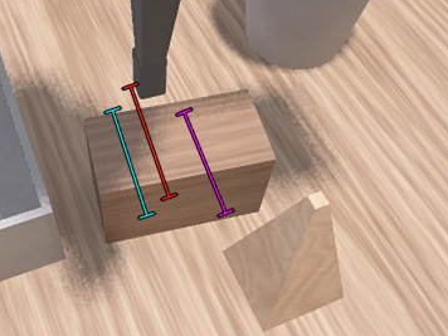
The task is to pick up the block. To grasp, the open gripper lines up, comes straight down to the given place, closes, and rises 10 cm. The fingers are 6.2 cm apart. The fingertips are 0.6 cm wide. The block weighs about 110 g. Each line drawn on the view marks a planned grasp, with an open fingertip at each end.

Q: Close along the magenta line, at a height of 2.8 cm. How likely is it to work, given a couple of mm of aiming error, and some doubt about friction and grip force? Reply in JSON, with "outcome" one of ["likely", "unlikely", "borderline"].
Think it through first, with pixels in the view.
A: Open fingertips: (184, 112) and (225, 213)
Way in: clear.
The fingers overlap it by 2.4 cm from their tips.
Width at the pads: 4.1 cm
Once gripped, the pads press on it head-on.
Weight: about 110 g
Center of mass: (175, 167), 1.4 cm horizontally from the middle of where it's gripped
The pads can hold that.
Answer: {"outcome": "likely"}
